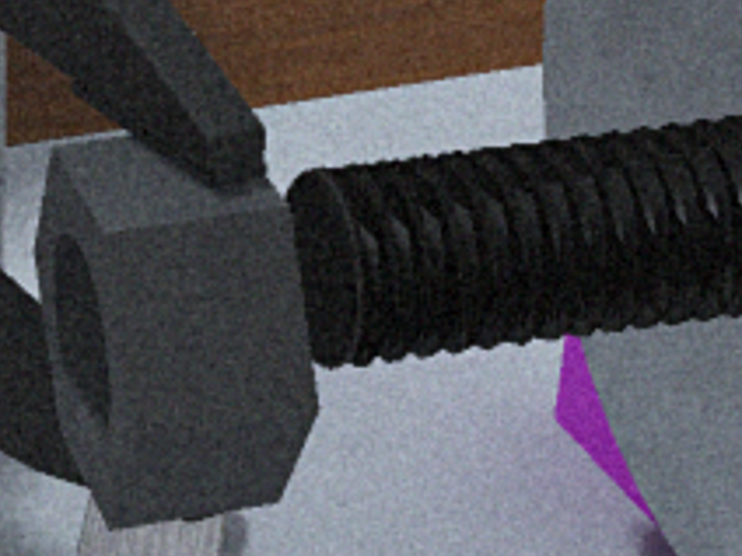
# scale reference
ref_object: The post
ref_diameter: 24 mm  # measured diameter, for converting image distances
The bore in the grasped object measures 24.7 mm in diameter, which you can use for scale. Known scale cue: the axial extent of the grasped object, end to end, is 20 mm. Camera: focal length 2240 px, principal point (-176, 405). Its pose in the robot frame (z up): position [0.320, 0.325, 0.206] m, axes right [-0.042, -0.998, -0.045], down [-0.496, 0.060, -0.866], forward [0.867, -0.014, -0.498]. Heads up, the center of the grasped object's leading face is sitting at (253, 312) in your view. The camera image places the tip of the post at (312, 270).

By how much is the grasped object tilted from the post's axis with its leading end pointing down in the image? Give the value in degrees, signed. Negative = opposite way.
-1.4

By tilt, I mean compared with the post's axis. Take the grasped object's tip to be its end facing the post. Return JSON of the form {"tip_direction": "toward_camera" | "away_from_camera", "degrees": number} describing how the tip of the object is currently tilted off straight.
{"tip_direction": "toward_camera", "degrees": 2.3}

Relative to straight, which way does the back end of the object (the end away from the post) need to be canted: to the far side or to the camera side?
Camera side
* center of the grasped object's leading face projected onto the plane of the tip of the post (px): (309, 305)

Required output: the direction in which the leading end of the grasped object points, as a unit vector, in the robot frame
[0.12, -0.99, 0.04]

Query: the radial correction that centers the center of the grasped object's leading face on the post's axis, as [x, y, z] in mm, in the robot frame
[-0.1, 0.0, 4.4]

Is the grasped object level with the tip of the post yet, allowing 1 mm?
no
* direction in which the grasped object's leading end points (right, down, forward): [0.98, -0.15, 0.10]
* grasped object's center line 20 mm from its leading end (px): (83, 338)
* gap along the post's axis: 6.8 mm
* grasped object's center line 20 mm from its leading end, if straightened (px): (85, 334)
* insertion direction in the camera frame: [0.98, -0.13, 0.14]

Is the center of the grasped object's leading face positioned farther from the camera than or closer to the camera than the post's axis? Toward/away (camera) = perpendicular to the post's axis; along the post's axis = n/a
farther

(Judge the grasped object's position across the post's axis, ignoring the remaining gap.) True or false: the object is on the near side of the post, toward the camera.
False

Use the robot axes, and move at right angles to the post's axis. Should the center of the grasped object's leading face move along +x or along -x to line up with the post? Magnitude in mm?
-x, 0.1 mm
